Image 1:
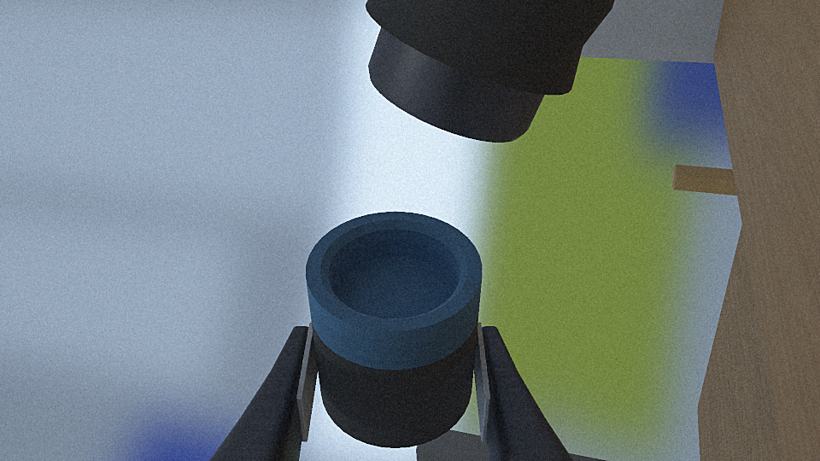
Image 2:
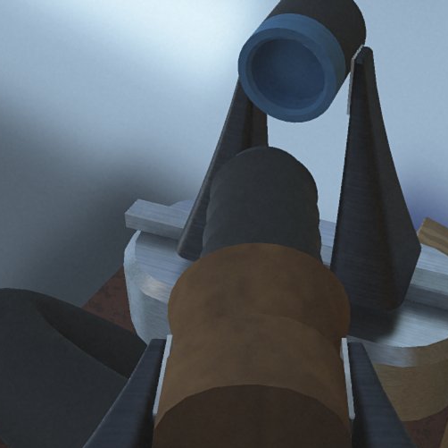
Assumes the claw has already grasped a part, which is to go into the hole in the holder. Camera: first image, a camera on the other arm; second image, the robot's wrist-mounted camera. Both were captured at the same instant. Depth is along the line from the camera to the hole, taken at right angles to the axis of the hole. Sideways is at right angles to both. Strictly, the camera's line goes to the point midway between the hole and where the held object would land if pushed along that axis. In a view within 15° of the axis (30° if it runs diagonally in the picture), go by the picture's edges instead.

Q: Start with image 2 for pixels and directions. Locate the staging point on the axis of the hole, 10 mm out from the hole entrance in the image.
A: (269, 100)
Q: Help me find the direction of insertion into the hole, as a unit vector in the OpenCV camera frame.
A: [0.35, -0.64, 0.68]
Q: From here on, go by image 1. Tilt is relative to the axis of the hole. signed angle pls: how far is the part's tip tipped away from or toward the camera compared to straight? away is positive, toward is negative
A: -9.0°
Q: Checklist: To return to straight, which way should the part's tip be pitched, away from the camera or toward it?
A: The tip should be pitched 9.0° away from the camera.
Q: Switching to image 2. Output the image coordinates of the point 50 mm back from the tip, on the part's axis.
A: (257, 362)
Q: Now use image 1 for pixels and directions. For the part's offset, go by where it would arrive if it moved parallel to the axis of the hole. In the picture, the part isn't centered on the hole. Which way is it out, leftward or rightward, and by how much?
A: Rightward, 5.7 mm
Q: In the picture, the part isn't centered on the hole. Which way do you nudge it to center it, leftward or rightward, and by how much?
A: Leftward, 5.7 mm
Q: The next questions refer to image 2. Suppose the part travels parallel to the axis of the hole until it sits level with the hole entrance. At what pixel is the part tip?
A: (309, 108)
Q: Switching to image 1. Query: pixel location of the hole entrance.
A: (394, 265)
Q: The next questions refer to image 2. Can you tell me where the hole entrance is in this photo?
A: (286, 77)
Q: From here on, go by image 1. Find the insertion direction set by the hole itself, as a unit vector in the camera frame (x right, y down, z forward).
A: [0.00, 0.77, 0.63]
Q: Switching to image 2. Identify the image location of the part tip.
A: (264, 181)
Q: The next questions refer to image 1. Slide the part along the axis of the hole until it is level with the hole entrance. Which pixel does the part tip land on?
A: (439, 303)
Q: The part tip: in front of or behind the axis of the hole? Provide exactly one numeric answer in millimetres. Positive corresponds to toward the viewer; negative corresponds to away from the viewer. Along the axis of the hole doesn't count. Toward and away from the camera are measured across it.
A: 6.7
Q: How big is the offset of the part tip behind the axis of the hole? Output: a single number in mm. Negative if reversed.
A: -6.7
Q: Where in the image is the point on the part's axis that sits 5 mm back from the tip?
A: (466, 53)
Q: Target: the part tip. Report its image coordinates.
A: (446, 101)
